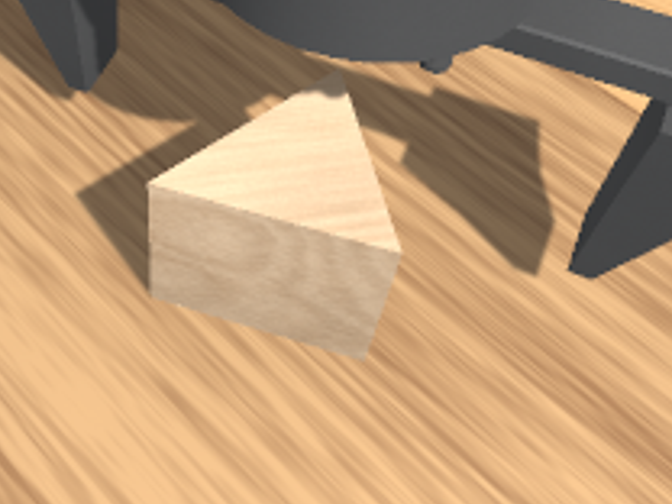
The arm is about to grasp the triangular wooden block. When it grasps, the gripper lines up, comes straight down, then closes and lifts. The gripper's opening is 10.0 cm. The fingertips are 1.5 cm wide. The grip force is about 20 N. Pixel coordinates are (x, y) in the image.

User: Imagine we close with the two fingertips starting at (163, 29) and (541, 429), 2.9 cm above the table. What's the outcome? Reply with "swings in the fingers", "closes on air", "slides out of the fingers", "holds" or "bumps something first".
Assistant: holds
